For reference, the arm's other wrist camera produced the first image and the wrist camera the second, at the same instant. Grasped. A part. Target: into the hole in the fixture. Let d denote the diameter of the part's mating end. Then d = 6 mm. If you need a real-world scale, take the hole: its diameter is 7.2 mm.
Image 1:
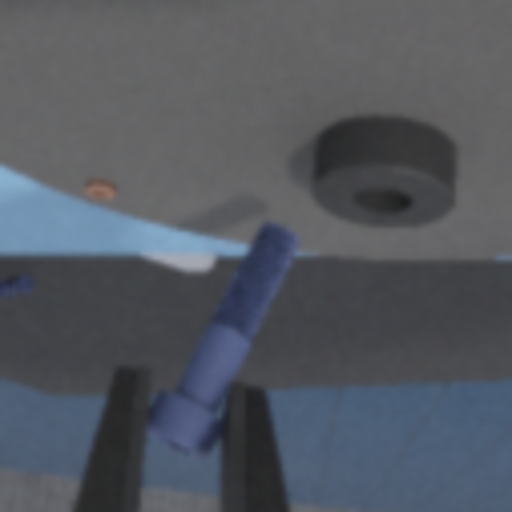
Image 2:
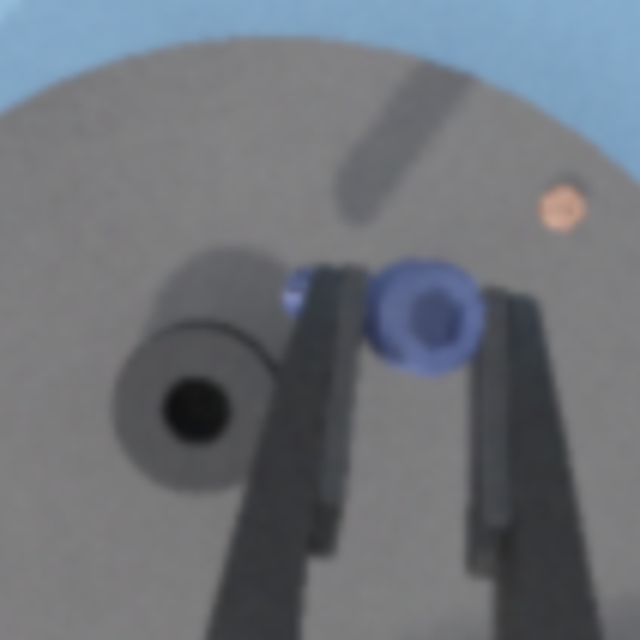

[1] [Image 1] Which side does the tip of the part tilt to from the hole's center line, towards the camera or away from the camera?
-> Away
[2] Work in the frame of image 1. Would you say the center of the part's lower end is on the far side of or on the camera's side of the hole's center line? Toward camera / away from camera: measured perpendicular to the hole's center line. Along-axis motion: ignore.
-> Far side
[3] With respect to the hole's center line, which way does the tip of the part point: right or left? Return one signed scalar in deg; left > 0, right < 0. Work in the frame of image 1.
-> -19
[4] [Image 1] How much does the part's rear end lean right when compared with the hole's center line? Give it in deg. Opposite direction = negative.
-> -19
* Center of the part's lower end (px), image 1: [281, 233]
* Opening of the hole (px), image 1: [383, 201]
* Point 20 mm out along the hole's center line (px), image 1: [370, 363]
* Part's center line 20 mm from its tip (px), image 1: [212, 368]
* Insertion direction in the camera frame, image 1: [0.11, -0.96, 0.25]
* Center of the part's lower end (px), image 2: [310, 293]
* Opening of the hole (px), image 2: [196, 411]
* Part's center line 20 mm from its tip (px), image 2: [386, 309]
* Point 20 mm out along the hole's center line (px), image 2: [176, 442]
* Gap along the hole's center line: 1 mm
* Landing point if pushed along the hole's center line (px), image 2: [310, 293]
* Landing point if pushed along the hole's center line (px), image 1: [281, 226]
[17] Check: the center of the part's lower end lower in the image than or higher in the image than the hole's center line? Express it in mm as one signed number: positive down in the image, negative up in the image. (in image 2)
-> -12
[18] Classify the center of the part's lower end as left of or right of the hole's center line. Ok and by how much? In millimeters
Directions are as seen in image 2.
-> 12 mm right
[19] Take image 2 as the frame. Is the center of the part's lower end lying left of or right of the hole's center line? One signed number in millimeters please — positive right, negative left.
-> 12
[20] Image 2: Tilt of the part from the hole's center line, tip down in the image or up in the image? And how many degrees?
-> 1 degree up
